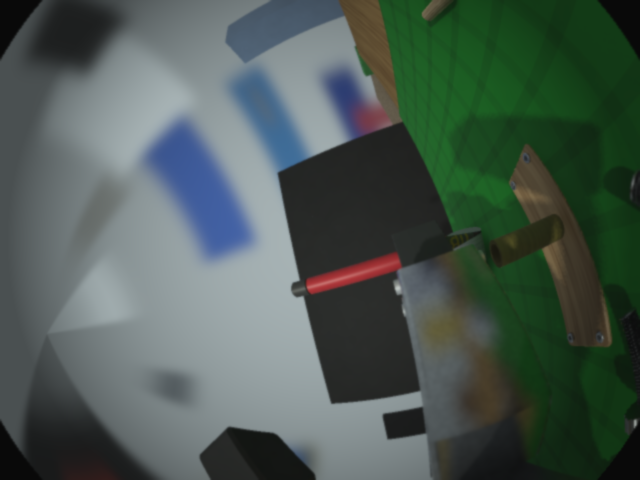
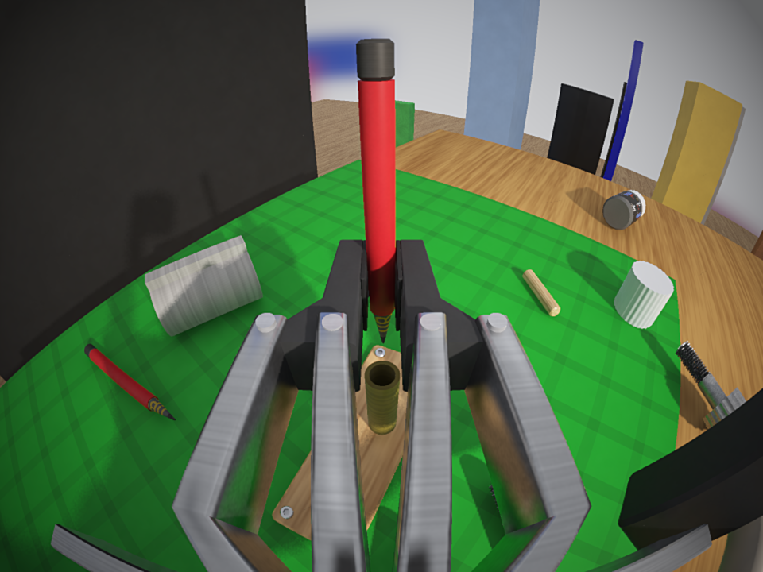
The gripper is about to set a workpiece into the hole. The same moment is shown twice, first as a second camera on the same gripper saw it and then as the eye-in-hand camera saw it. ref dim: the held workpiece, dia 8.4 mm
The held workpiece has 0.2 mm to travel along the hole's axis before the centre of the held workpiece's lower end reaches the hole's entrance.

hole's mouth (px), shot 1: (495, 253)
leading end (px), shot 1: (481, 231)
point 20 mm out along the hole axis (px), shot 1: (455, 269)
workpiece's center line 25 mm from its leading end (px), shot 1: (433, 248)
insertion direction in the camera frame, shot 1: [0.90, -0.31, -0.30]
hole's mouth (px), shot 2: (382, 374)
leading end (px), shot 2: (383, 342)
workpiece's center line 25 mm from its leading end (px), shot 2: (381, 292)
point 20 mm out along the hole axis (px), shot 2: (382, 338)
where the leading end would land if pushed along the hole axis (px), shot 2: (383, 342)
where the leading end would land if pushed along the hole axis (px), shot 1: (481, 231)

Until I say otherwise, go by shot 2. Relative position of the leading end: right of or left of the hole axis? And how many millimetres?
0.3 mm right

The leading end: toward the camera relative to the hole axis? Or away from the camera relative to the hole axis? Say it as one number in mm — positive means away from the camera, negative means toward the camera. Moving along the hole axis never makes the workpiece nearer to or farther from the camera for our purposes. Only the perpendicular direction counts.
14.2

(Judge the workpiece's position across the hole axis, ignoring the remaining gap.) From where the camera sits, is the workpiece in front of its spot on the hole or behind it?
behind

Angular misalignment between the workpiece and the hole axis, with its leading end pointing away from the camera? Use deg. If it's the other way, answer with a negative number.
-1

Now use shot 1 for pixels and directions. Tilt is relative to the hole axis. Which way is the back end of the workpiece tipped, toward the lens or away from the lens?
Away from the lens

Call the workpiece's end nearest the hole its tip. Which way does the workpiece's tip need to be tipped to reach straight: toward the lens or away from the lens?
Away from the lens, by 2°.
